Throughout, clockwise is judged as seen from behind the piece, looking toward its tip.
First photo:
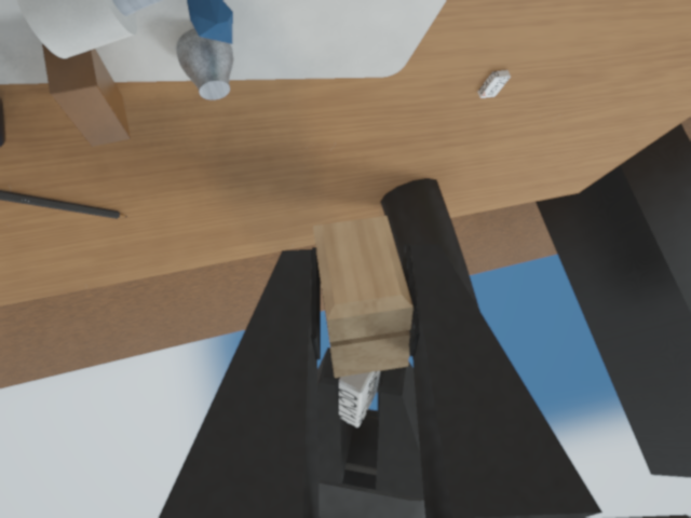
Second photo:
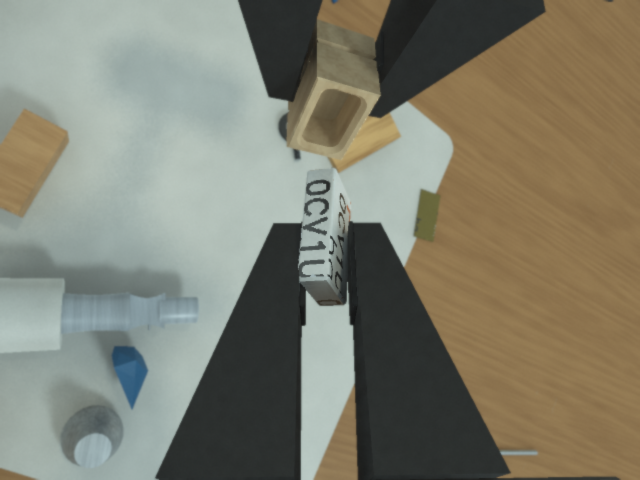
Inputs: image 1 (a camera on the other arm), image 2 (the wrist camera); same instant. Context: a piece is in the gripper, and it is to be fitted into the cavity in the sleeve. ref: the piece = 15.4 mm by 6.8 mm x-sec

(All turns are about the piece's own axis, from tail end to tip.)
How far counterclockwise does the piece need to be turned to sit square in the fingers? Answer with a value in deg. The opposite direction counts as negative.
-17
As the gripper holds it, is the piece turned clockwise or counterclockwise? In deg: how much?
counterclockwise, 17°
